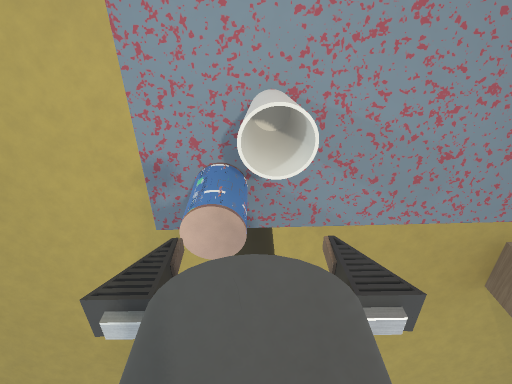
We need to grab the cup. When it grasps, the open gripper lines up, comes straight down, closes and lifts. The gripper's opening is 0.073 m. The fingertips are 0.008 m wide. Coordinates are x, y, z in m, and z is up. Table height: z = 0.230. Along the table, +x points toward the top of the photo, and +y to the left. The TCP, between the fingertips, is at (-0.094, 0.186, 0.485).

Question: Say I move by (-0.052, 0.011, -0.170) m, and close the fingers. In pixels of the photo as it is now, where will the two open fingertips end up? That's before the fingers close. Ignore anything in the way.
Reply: (208, 180) and (275, 179)

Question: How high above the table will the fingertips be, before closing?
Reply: 0.085 m

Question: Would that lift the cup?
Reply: No.

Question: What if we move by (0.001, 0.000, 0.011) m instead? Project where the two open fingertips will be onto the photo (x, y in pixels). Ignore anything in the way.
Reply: (179, 257) and (327, 255)

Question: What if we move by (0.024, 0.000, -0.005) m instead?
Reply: (180, 199) and (325, 197)

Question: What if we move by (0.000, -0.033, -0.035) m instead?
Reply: (248, 207) and (365, 205)

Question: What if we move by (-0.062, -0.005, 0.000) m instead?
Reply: (204, 321) and (320, 319)

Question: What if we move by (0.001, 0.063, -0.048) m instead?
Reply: (99, 196) and (211, 194)

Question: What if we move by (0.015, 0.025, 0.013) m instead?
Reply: (121, 237) and (278, 235)

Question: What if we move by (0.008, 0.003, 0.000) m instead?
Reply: (176, 231) and (319, 229)

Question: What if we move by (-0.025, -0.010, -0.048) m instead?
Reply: (215, 227) and (319, 226)
